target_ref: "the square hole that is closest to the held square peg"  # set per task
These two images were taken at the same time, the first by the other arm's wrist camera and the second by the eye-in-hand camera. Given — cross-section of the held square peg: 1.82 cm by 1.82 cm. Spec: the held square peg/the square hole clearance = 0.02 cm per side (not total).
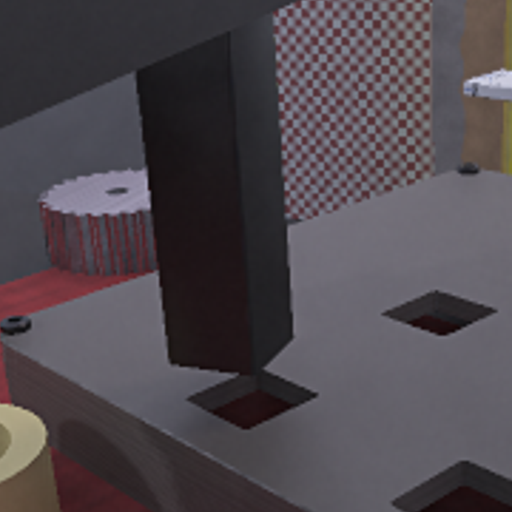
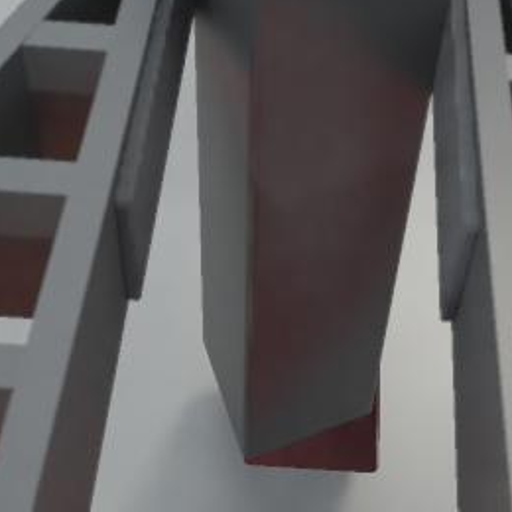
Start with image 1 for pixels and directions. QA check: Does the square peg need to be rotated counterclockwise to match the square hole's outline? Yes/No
No

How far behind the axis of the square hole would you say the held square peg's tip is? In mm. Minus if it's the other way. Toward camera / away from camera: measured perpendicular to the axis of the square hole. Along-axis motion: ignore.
3

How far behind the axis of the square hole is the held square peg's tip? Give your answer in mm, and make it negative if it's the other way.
3

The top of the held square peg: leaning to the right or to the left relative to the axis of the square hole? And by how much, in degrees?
0°

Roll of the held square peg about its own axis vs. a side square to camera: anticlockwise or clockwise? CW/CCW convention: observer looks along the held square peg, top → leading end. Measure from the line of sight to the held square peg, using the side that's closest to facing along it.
Clockwise
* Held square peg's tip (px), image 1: [232, 350]
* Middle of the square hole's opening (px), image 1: [251, 397]
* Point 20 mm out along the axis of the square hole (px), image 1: [243, 300]
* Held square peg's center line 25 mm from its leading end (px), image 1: [221, 224]
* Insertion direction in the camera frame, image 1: [0.05, 0.90, 0.44]
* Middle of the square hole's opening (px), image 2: [313, 401]
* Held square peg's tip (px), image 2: [285, 372]
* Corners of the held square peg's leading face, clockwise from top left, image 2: [201, 335], [323, 294], [374, 411], [243, 460]
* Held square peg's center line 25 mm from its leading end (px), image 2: [293, 272]
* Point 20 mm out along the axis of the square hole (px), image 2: [322, 329]
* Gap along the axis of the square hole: 9 mm
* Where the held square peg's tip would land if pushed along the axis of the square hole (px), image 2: [283, 402]
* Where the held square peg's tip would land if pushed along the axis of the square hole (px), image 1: [236, 391]
